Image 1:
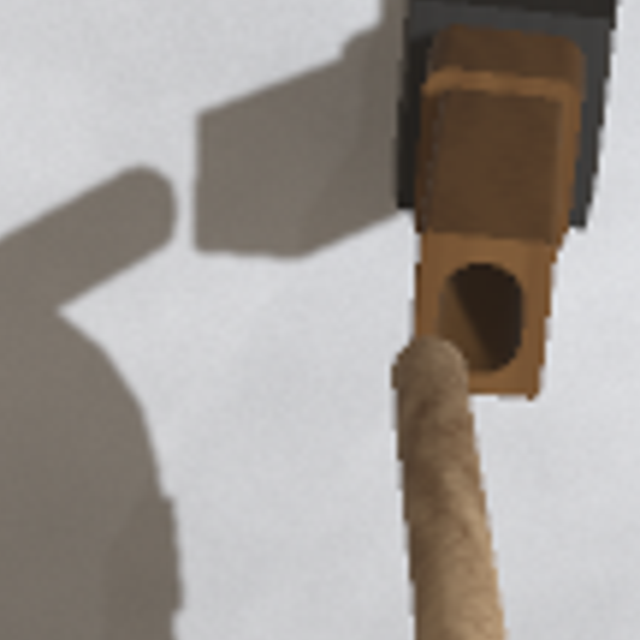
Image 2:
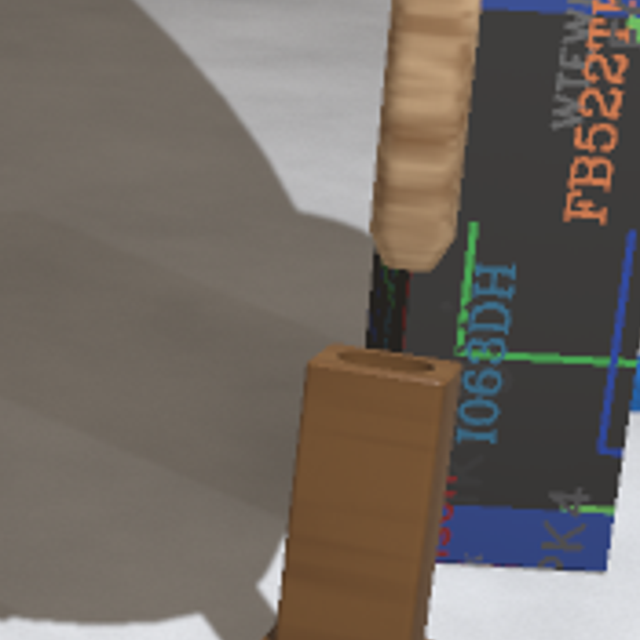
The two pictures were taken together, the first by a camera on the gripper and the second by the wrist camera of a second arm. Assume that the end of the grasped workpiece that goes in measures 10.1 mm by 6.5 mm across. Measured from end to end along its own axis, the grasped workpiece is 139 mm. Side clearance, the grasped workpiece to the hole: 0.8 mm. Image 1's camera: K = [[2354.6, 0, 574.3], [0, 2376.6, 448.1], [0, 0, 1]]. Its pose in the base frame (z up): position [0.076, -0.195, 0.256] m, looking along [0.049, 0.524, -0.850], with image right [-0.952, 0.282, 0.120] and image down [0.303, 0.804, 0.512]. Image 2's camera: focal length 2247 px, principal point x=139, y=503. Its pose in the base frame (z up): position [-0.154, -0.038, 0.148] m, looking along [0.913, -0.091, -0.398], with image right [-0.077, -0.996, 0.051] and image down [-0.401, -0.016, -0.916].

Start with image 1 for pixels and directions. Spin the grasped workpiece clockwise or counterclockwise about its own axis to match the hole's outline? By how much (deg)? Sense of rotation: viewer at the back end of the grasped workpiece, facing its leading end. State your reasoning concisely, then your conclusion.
Across its leading end, its midline runs from x=404, y=367 to x=448, y=364
Matched to the hole, that would run from x=405, y=365 to x=448, y=366
So it's rolled about 6° counterclockwise
Answer: 6 degrees clockwise
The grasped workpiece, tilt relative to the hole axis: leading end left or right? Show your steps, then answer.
Leading end at x=426, y=365
30 mm back along its center line: x=449, y=550
If it were straight, that would be at x=401, y=547
The difference has a component of 48.3 px right
At about 12.66 px/mm, that's 48.3 / 12.66 = 3.8 mm
Its back end leans asin(3.8 / 30) = 7° that way, so its leading end points left
Answer: left
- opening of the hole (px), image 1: x=480, y=319
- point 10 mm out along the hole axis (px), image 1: x=475, y=370
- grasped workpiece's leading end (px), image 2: x=408, y=265
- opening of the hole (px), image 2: x=385, y=361
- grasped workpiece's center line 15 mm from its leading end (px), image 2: x=421, y=141
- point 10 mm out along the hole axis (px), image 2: x=396, y=278
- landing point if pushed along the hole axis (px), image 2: x=397, y=355
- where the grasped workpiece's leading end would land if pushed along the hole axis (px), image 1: x=434, y=309
